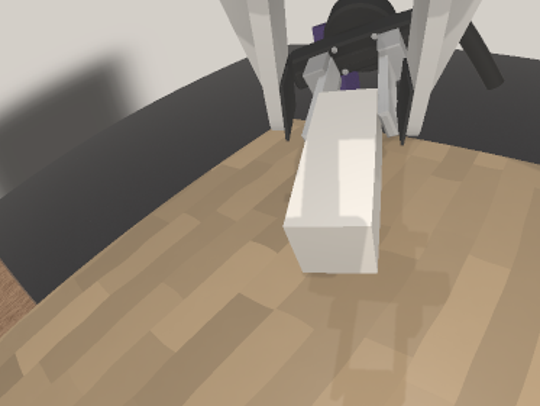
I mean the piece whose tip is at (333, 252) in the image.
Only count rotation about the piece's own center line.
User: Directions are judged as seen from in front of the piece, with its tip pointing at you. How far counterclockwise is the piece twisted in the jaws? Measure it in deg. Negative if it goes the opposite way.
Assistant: -15
